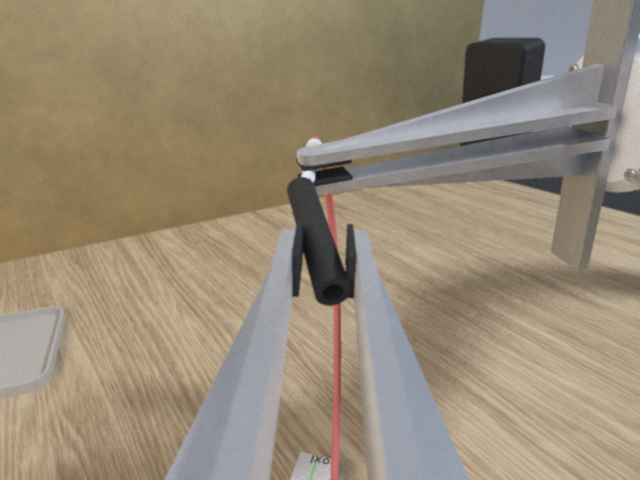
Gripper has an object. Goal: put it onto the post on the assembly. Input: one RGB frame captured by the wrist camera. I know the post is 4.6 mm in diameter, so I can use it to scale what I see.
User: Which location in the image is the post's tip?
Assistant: (307, 182)
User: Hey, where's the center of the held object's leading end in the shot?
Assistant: (300, 188)
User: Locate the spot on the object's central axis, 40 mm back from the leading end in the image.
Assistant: (327, 274)
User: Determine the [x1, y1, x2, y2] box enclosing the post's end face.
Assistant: [301, 177, 312, 187]
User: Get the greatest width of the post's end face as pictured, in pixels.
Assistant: 11 px
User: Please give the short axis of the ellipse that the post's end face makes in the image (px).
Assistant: 10 px
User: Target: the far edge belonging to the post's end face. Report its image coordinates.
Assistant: (306, 187)
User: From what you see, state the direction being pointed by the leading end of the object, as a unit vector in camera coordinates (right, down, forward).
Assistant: [-0.19, -0.60, 0.78]
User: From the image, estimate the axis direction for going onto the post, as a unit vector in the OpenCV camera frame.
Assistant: [0.04, -0.44, 0.89]
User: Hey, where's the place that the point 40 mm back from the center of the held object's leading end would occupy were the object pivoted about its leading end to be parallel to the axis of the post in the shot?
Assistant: (286, 248)
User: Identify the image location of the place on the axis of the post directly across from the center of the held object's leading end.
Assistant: (305, 193)
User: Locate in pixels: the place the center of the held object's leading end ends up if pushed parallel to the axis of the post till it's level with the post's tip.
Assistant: (303, 178)
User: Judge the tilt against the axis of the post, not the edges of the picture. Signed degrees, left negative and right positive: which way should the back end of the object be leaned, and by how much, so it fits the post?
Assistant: -16°
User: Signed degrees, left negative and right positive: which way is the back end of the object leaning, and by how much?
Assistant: +16°
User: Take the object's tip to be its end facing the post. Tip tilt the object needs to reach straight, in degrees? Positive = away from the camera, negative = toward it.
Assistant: +8°
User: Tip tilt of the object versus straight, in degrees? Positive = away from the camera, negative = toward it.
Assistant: -8°
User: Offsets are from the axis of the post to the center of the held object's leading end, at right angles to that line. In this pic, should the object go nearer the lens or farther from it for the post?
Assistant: Farther
